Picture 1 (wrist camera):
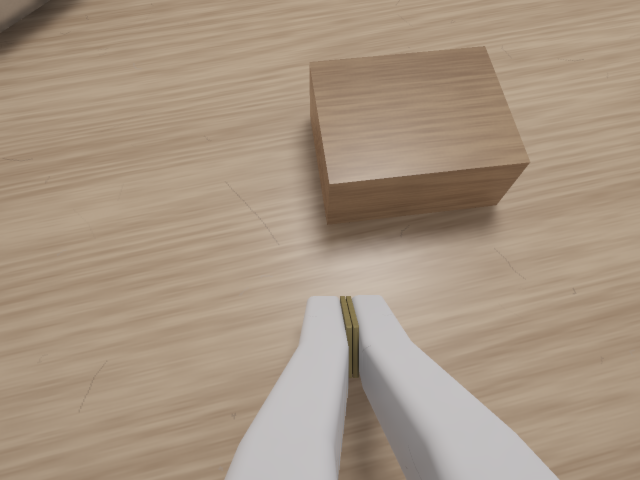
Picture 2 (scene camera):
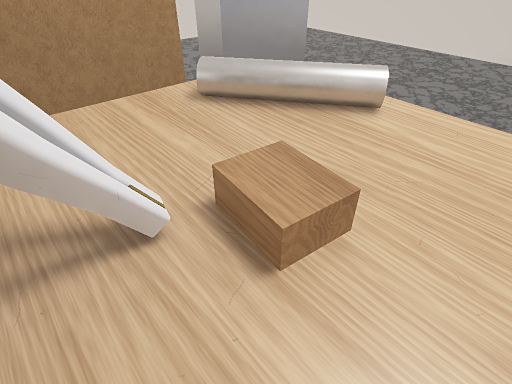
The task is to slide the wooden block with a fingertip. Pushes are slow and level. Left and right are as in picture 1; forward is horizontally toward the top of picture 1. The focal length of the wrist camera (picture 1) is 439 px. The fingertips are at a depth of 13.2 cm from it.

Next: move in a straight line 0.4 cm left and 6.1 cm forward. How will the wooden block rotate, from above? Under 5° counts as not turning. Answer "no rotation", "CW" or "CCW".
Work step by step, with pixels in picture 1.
The push goes from (345, 318) to (329, 150).
In picture 1, it goes mostly up.
The center of mass is at (405, 135). Projected to the push's height, it's at (402, 145).
The push's line passes left of the center of mass.
Pushing up, left of the center of mass, turns it clockwise.
Answer: CW
